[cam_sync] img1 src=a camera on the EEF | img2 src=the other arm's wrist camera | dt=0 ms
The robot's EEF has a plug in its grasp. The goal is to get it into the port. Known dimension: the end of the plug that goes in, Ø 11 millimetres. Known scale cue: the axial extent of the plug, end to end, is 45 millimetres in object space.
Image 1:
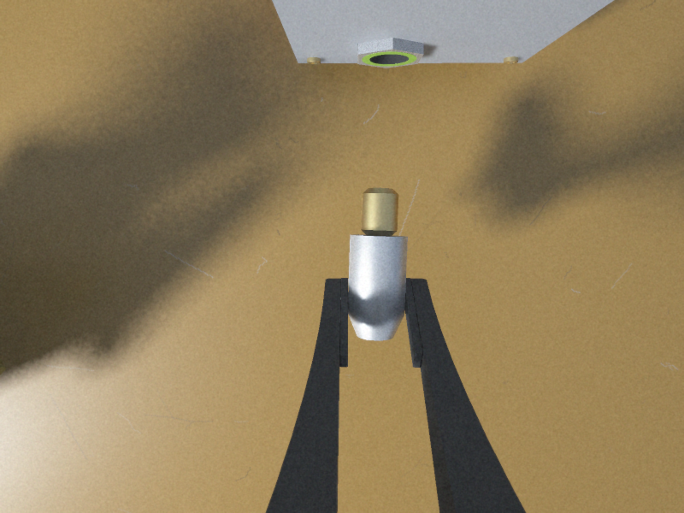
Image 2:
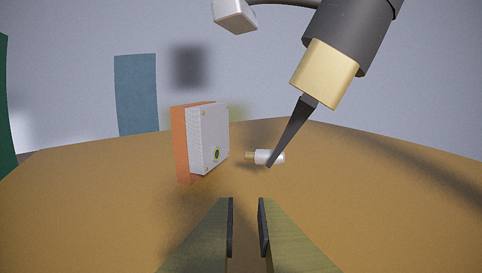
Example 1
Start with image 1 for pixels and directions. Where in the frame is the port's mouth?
x=389, y=59
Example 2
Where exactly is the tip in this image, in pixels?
x=380, y=188
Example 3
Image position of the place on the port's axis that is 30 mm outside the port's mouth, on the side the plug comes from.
x=387, y=164
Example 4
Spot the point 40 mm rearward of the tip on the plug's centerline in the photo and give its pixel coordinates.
x=375, y=320
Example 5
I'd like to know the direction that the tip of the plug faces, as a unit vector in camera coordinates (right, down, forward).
[0.03, -1.00, -0.07]
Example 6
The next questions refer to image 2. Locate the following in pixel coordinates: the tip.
x=245, y=156
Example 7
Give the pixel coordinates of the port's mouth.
x=216, y=154
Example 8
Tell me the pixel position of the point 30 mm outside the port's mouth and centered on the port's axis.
x=239, y=156
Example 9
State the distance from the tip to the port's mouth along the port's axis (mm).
37.3 mm
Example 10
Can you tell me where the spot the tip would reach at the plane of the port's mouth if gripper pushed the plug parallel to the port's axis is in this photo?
x=216, y=153
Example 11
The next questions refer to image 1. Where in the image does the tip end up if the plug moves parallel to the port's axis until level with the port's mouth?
x=382, y=57
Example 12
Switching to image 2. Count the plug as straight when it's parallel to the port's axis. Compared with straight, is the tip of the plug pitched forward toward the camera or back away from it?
The tip is pitched back away from the camera.
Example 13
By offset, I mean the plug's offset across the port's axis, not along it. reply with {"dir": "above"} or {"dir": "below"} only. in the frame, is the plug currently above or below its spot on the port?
{"dir": "above"}
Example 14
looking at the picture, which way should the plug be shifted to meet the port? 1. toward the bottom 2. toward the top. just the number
1
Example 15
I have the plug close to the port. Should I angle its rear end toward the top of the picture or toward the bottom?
Bottom
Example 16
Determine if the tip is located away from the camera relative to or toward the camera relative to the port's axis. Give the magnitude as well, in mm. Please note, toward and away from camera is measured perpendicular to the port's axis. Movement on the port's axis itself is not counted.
toward, 2.8 mm
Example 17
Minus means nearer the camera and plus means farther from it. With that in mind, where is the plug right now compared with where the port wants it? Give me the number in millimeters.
-2.8 mm
